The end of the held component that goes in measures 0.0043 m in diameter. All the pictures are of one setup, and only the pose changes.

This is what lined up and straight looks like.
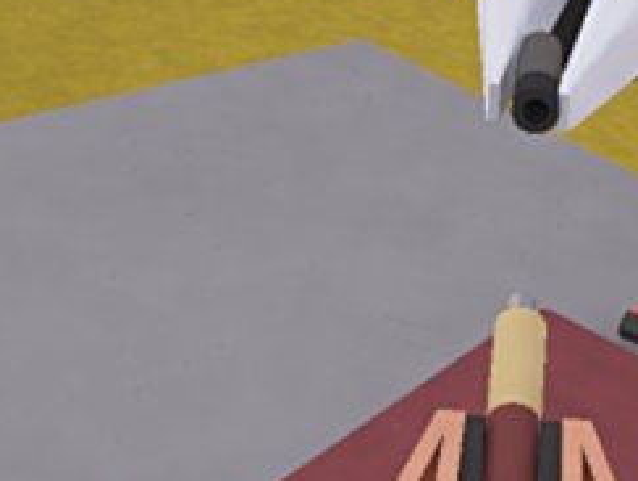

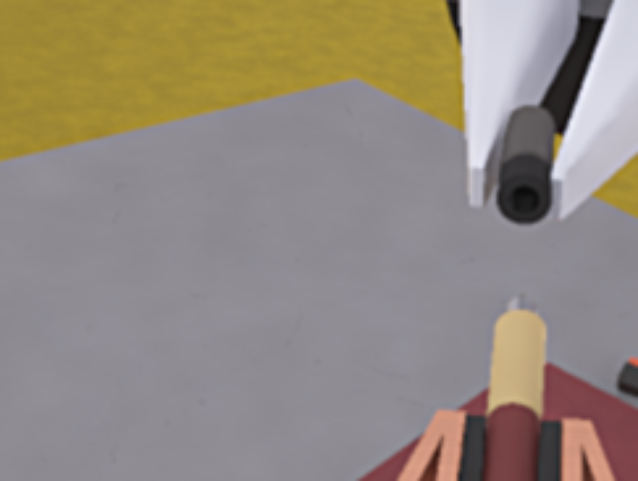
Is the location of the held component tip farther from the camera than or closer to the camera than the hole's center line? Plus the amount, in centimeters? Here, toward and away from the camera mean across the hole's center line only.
0.1 cm farther
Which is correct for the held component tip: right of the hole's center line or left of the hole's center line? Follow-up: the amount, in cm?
0.1 cm right
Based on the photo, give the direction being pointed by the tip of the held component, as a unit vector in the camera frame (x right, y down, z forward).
[0.05, -0.65, 0.76]

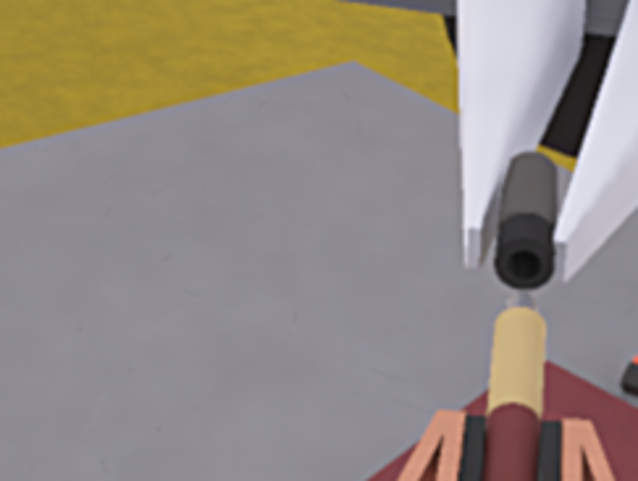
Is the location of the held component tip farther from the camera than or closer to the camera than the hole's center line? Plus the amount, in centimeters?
0.0 cm
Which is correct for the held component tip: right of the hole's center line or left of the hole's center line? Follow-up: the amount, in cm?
0.0 cm
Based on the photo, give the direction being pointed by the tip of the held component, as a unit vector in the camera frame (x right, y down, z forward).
[0.05, -0.67, 0.74]

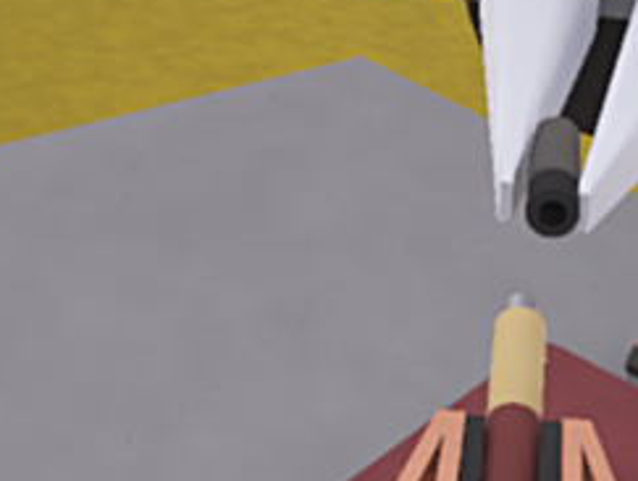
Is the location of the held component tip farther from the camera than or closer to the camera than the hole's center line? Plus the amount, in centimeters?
0.4 cm closer
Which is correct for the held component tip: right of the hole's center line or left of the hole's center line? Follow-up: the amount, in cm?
0.4 cm left
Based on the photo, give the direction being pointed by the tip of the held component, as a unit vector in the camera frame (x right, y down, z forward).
[0.05, -0.67, 0.74]

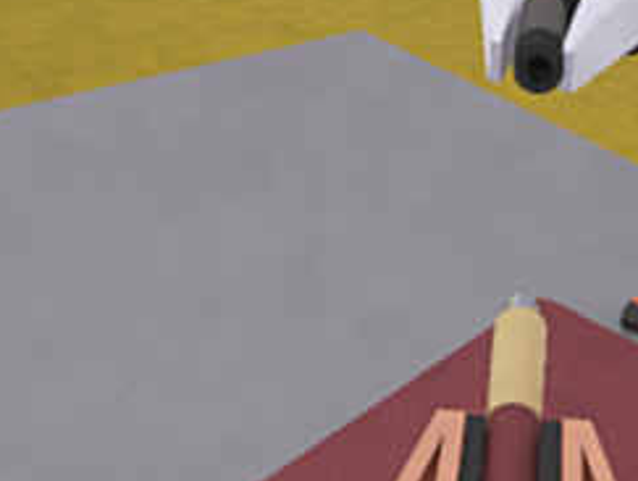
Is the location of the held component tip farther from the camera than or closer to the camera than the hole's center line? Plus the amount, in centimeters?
0.8 cm farther
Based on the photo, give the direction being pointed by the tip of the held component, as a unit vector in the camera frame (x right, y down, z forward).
[0.05, -0.67, 0.74]

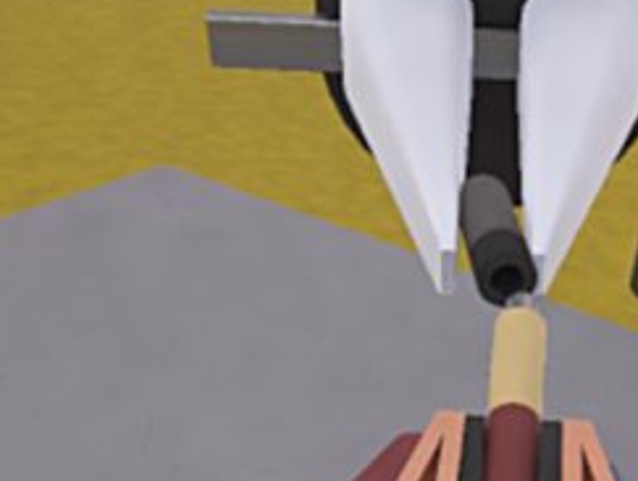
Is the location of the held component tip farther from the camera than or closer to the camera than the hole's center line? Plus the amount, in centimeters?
0.0 cm
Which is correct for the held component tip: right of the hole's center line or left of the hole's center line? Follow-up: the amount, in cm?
0.1 cm right
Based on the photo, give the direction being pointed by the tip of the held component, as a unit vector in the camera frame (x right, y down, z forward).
[0.05, -0.67, 0.74]

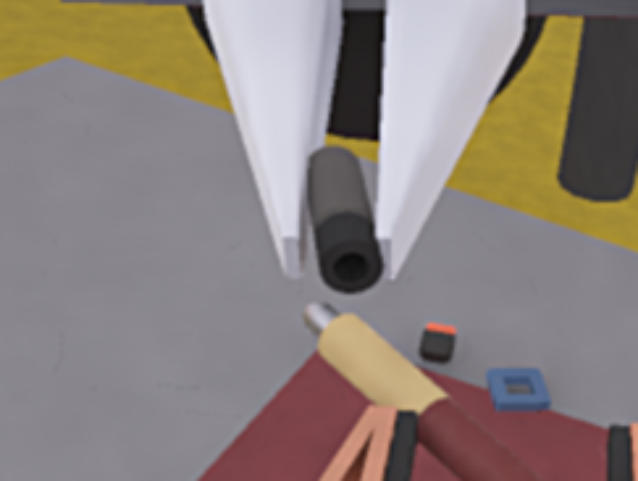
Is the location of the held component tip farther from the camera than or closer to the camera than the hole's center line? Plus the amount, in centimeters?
0.0 cm
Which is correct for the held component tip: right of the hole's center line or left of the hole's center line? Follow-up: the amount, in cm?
0.6 cm left
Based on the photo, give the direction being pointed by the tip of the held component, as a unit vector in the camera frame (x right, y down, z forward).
[-0.67, -0.56, 0.48]

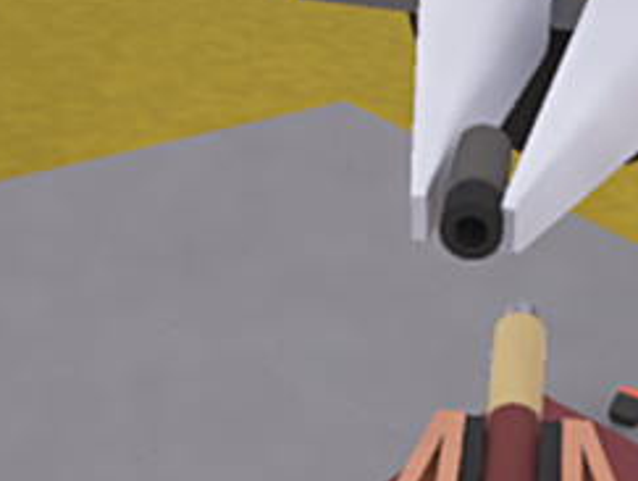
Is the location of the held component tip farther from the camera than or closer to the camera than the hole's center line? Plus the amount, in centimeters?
0.8 cm farther
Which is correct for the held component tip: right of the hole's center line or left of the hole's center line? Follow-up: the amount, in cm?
0.8 cm right
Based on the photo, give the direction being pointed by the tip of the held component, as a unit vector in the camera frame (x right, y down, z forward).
[0.04, -0.63, 0.77]
